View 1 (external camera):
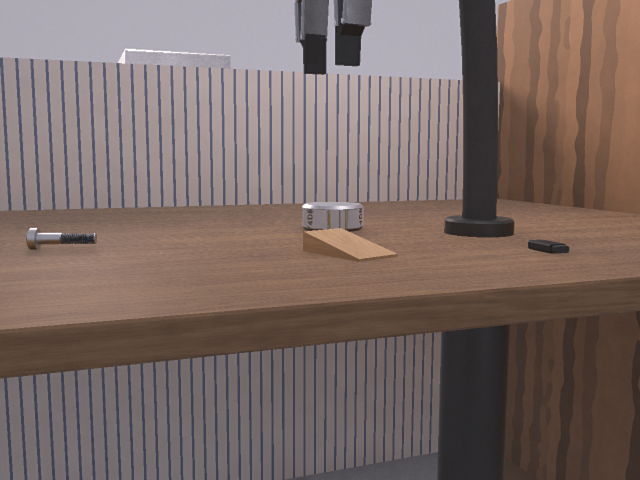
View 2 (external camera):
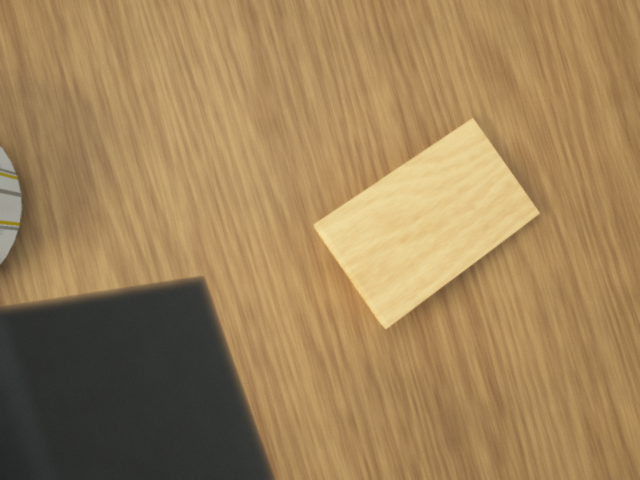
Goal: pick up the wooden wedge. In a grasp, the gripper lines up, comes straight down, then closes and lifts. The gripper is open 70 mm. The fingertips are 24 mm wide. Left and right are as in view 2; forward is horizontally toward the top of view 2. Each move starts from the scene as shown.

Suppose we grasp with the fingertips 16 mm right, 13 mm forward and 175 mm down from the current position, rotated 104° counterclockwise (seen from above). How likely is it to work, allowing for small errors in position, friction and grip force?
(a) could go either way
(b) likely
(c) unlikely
a

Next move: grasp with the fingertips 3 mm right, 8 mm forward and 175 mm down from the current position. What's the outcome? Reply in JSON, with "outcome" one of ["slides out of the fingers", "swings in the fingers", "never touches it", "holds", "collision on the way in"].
{"outcome": "slides out of the fingers"}

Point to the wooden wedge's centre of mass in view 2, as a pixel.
(408, 233)

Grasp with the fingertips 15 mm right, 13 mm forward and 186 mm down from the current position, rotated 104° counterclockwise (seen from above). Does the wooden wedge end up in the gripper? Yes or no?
Yes

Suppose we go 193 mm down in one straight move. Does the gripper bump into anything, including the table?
Yes.
